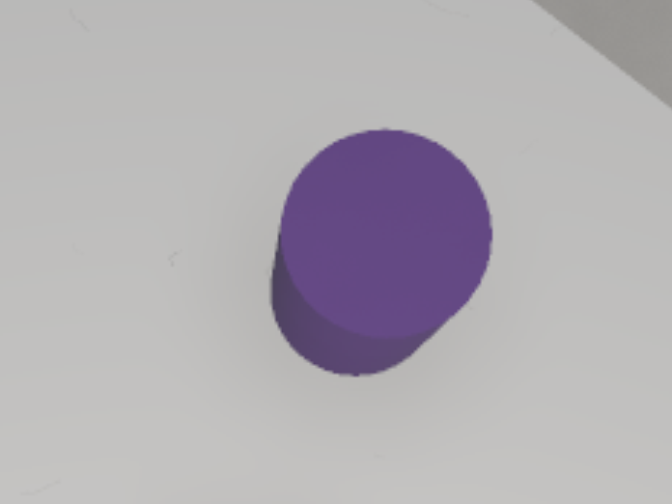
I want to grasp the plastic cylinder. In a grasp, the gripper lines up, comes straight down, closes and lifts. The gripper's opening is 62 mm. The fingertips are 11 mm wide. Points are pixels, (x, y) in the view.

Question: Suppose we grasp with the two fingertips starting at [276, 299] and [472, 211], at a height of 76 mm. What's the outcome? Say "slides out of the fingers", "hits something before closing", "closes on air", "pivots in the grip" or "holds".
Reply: holds
